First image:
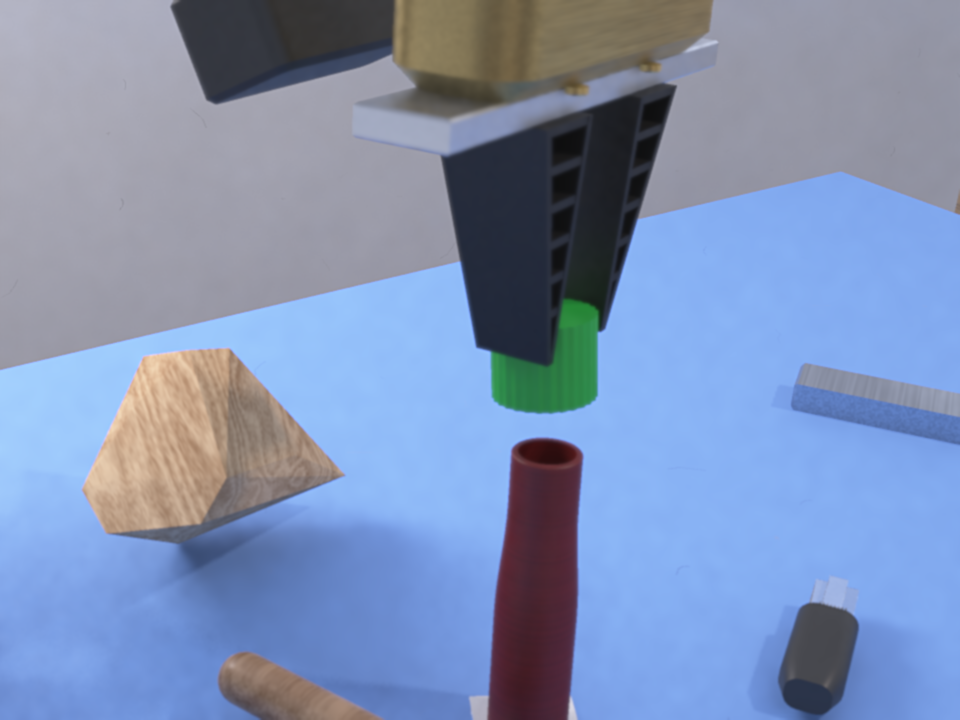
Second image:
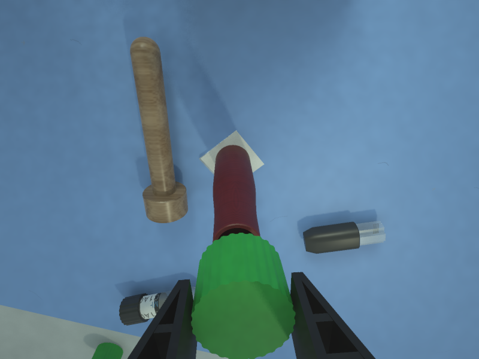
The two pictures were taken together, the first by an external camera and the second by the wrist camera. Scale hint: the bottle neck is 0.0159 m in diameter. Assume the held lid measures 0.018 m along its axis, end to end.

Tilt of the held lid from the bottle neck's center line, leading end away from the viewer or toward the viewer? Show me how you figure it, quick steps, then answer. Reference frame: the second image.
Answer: Leading end at (240, 268)
10 mm back along its center line: (241, 294)
If it were straight, that would be at (241, 297)
The difference has a component of 2.6 px toward the viewer
At about 2.92 px/mm, that's 2.6 / 2.92 = 0.9 mm
Its tail end leans asin(0.9 / 10) = 5° that way, so its leading end points away from the viewer
Final answer: away

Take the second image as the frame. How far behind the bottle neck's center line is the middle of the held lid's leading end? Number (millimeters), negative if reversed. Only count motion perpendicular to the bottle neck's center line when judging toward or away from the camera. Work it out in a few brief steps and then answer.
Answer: The second image: leading end at (240, 268), bottle neck at (236, 244)
The first image: leading end at (544, 394), bottle neck at (547, 452)
Let g be the gap along the axis, d the offset away from the second image's camera, and s the offset to the right in the second image
s ≈ 0.6 mm
In the second image it looks 6.6 mm out along the axis: 0.63 g + 0.78 d = 6.6
In the first image it looks 12.3 mm out along the axis: 0.91 g - 0.18 d + 0.38 s = 12.3
Solving: g = 12.9 mm, d = -1.9 mm
Final answer: -1.9
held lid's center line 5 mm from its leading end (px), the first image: (544, 372)
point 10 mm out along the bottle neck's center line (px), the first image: (550, 410)
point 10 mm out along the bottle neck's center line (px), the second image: (238, 266)
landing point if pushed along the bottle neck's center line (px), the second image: (238, 239)
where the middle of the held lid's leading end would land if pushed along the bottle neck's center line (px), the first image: (540, 448)

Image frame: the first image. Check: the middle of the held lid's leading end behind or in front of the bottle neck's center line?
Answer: behind

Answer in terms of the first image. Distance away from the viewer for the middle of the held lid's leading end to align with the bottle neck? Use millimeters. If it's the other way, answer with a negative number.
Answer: -1.4
